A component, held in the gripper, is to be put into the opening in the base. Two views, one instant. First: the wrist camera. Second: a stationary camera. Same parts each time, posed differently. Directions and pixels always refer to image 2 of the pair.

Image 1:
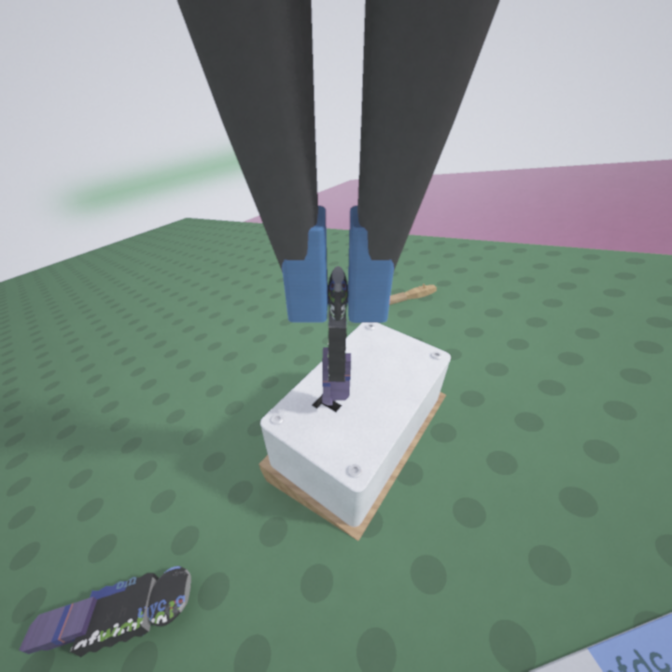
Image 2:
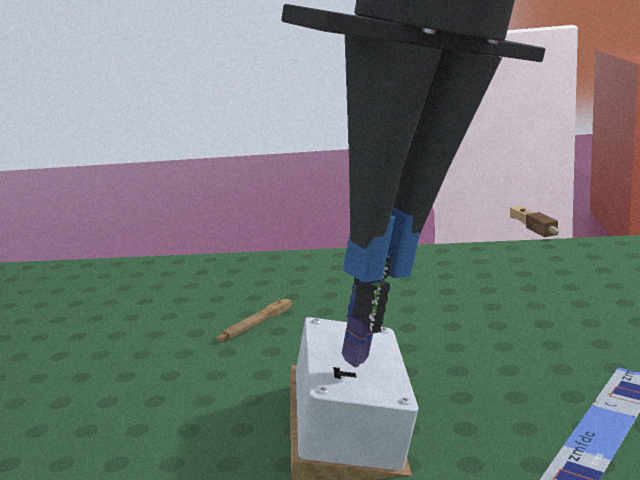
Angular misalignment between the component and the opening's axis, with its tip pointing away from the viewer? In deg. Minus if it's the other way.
-0.9

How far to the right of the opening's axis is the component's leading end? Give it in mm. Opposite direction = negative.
3.6

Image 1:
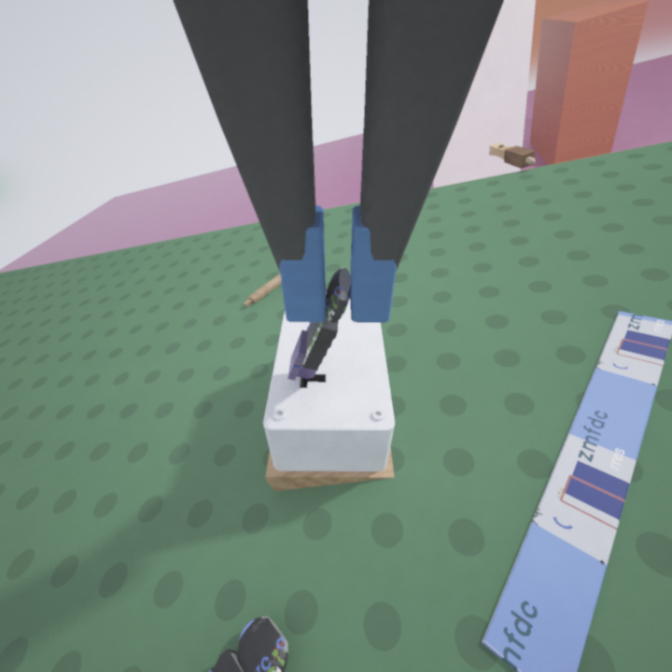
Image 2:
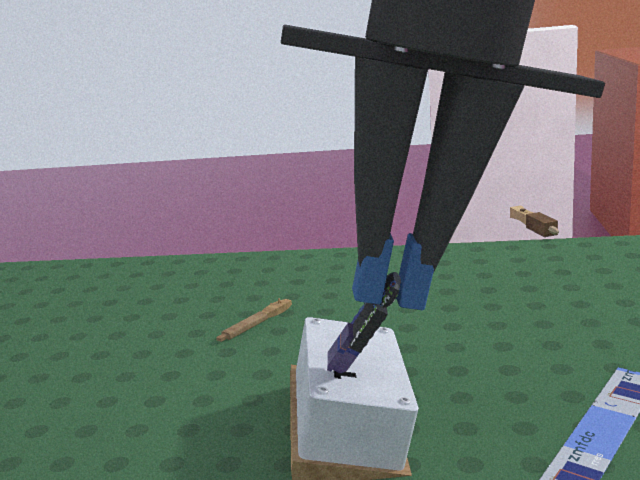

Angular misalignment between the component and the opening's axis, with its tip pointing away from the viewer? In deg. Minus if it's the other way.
8.1

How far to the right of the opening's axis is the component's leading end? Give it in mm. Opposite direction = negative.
-5.2

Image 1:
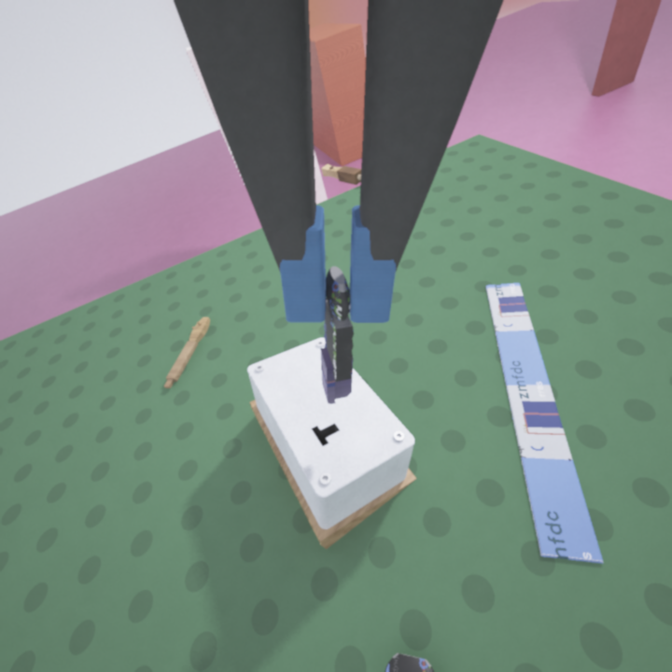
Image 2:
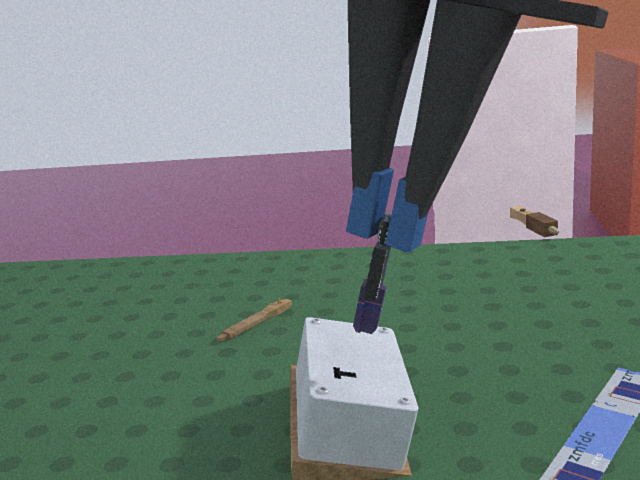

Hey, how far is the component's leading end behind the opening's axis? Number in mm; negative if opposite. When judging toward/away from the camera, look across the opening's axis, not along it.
-0.7

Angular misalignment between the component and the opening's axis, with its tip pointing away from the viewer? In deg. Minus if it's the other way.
1.3

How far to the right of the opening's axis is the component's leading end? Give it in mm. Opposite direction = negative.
4.6
